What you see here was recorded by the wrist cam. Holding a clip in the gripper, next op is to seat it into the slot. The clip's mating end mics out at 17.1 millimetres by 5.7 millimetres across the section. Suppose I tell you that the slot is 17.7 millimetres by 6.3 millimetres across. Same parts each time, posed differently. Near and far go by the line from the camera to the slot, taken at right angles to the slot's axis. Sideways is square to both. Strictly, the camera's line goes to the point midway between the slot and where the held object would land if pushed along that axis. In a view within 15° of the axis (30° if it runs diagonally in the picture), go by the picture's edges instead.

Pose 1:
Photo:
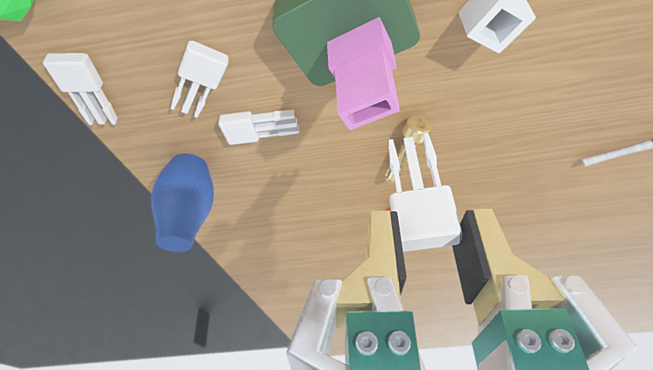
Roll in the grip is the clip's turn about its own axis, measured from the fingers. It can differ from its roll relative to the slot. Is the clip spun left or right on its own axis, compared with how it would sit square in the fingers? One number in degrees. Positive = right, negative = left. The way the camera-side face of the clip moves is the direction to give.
-13
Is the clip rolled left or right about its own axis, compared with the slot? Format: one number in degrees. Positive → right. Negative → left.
15
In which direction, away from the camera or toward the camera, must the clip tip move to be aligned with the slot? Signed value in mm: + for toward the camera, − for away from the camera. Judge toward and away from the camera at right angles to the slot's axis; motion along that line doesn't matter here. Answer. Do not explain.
6
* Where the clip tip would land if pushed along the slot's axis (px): (403, 116)
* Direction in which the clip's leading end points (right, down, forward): [-0.01, -0.78, 0.63]
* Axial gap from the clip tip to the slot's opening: 14 mm

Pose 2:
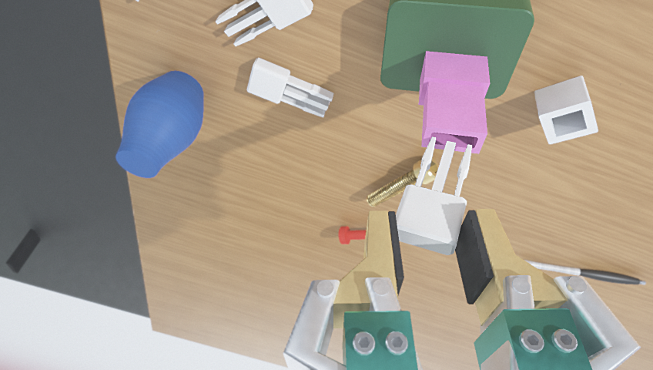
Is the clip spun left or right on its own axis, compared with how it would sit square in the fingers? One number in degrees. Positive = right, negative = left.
-3
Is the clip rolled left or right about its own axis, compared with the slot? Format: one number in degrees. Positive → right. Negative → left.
-4
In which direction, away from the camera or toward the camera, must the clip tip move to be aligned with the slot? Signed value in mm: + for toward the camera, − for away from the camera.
1
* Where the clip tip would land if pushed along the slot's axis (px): (450, 143)
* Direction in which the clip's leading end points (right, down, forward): [0.38, -0.73, 0.57]
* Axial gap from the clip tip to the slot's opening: 2 mm

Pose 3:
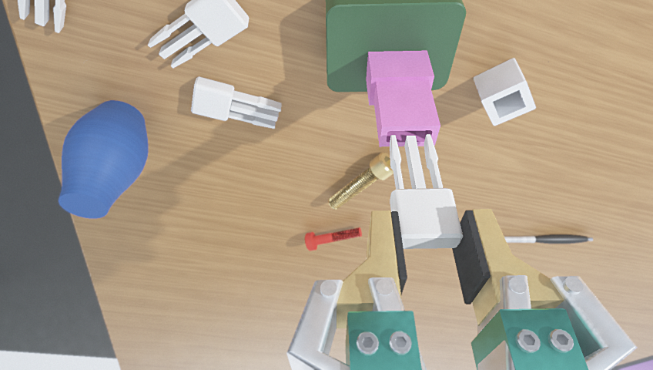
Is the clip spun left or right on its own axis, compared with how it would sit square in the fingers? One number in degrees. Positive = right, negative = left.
0
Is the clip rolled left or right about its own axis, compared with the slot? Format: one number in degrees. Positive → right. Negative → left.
0
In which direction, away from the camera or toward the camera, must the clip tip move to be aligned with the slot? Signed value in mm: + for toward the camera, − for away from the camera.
0
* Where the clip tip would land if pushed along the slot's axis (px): (409, 136)
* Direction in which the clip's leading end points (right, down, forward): [-0.01, -0.79, 0.61]
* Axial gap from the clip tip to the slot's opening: 2 mm

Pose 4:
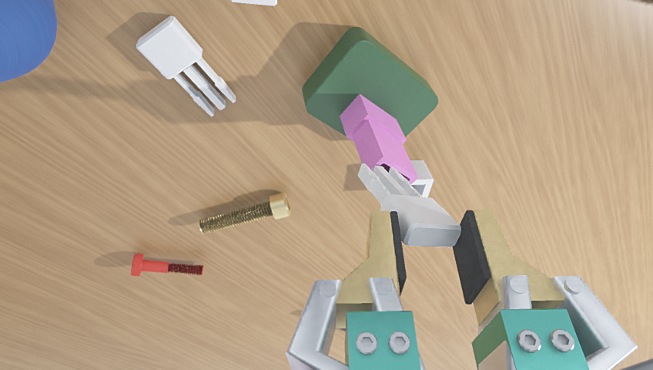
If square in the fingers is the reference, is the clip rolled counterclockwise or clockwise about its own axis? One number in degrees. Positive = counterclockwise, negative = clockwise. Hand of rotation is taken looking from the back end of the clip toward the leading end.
-17
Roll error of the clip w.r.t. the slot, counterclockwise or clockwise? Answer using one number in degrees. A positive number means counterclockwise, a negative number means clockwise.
20
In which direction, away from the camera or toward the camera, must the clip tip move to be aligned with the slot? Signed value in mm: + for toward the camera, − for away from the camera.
-9
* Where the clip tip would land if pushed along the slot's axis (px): (374, 167)
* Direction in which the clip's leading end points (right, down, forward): [-0.30, -0.49, 0.82]
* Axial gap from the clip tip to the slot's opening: 3 mm

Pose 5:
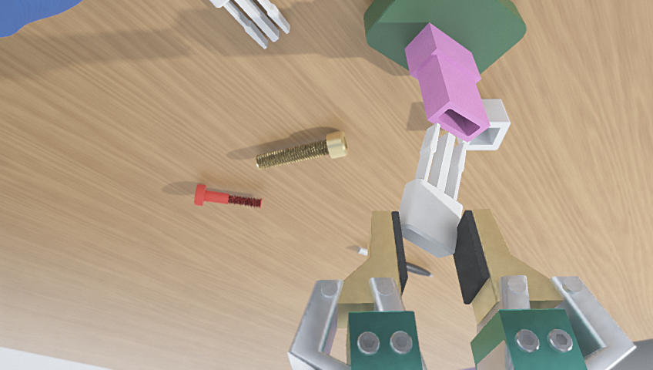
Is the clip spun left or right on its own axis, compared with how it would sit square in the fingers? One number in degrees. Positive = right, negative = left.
31
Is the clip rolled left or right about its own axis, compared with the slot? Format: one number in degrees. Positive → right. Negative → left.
-3
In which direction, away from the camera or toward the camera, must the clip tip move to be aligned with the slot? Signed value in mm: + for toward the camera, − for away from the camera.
2
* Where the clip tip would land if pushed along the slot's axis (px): (445, 130)
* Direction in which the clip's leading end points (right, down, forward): [0.31, -0.81, 0.49]
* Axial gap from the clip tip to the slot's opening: 3 mm

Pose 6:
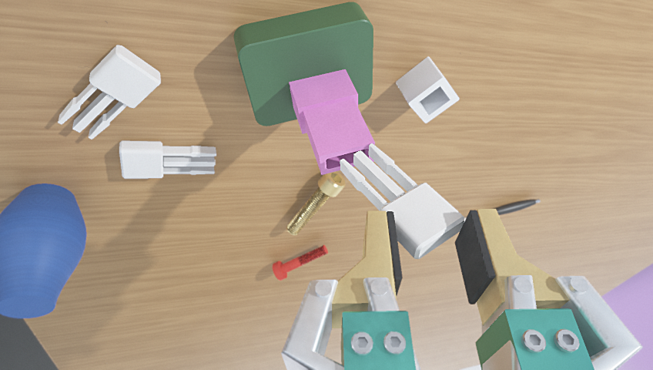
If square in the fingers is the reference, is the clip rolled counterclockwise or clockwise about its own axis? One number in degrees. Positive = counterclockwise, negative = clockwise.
2
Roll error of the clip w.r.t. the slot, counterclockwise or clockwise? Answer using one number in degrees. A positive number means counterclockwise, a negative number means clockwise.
-2
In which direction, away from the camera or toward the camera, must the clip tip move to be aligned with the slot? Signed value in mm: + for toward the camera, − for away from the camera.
-2
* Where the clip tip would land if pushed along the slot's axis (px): (354, 151)
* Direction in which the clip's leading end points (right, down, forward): [-0.55, -0.62, 0.55]
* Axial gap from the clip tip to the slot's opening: 3 mm

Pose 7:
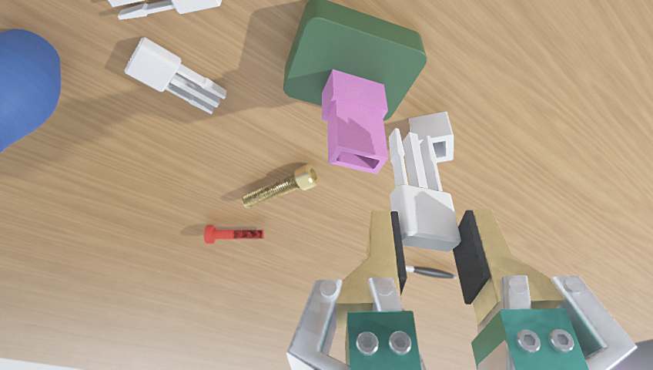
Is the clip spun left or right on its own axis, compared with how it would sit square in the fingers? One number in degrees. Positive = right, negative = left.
20
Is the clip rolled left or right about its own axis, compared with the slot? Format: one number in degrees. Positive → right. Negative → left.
-1
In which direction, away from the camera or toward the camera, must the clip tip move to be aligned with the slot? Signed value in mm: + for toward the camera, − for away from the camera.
-10
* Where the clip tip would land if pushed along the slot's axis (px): (409, 136)
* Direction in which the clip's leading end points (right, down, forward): [-0.02, -0.82, 0.57]
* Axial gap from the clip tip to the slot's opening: 0 mm

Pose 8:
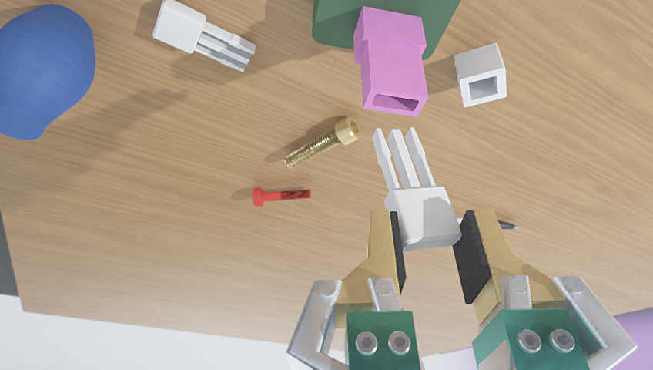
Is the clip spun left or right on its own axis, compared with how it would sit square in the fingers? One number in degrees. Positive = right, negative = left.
12
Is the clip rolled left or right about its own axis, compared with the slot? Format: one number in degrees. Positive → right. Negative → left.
0
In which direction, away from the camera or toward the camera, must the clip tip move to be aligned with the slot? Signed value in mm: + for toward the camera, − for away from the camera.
5
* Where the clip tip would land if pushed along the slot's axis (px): (390, 112)
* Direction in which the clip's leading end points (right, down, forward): [-0.18, -0.85, 0.49]
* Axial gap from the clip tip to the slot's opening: 11 mm
